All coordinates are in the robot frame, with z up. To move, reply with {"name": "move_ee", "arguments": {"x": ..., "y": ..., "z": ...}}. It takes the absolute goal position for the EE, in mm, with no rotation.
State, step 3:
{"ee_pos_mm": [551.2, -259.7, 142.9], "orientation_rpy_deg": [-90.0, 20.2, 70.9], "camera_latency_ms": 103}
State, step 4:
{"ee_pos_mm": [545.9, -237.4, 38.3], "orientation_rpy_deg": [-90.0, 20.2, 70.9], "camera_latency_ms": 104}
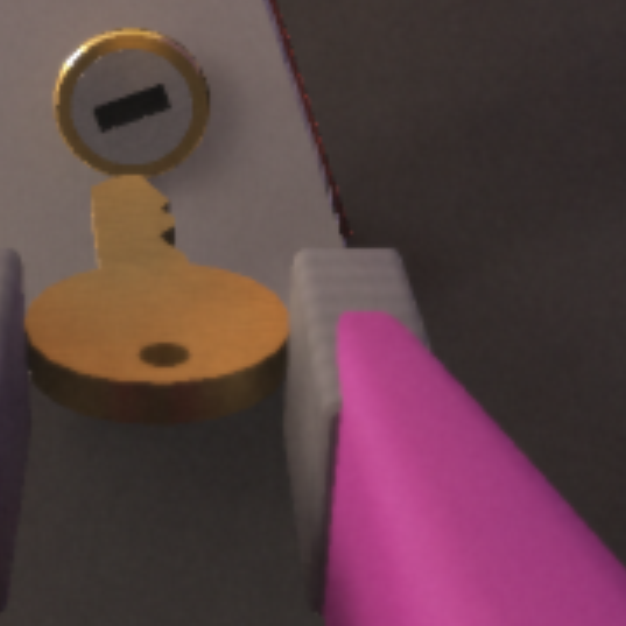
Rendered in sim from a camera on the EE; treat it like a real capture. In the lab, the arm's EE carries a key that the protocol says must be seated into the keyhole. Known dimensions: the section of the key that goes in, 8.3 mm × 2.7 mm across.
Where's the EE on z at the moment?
38.3

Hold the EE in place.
{"name": "move_ee", "arguments": {"x": 545.9, "y": -237.4, "z": 38.3}}
